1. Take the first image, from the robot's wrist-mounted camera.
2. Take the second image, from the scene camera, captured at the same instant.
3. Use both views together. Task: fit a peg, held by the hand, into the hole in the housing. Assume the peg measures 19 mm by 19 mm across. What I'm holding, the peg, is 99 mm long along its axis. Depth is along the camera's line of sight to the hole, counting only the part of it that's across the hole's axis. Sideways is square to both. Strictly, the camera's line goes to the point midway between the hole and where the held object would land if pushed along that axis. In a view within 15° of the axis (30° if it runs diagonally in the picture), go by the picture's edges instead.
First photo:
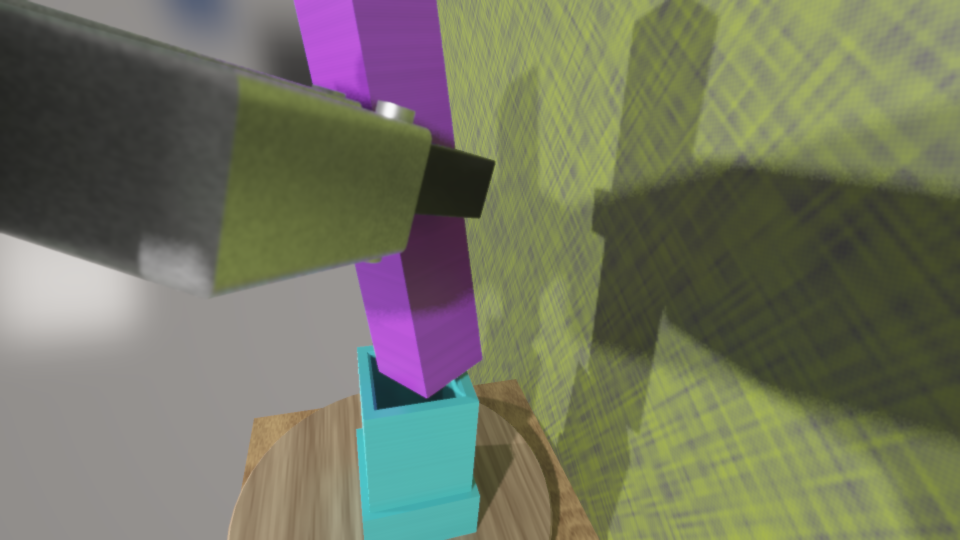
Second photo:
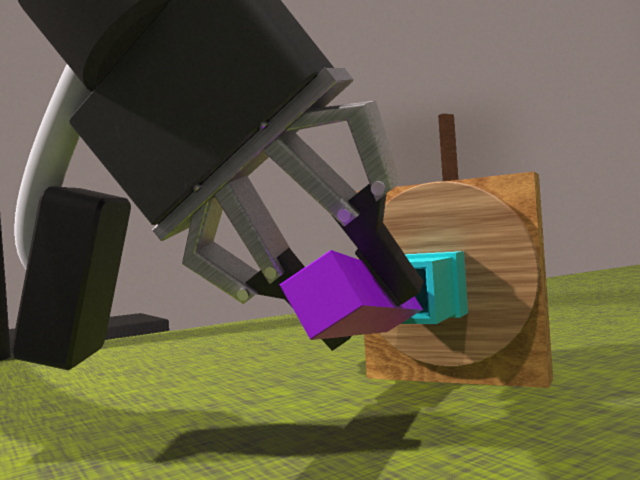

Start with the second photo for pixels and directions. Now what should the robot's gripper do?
Tilt the peg's tail end 5° down in the image and 10° away from the camera, pivoting on its tip. Turn it 31° clockwise, as seen from its tail end. Shift the peg 3 mm up in the image and 4 mm towards the camera. Then guide it straight in.
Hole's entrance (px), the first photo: (414, 372)
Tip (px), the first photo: (431, 366)
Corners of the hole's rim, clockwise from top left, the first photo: (370, 353), (444, 344), (462, 394), (376, 407)
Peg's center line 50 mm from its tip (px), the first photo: (396, 172)
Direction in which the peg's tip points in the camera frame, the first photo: [0.11, 0.92, 0.37]
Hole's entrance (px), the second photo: (404, 293)
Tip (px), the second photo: (393, 302)
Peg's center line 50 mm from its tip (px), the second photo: (364, 299)
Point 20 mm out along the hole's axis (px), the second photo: (388, 298)
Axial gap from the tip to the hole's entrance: 4 mm
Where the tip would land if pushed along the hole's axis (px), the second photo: (397, 301)
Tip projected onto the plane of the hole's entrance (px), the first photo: (430, 379)
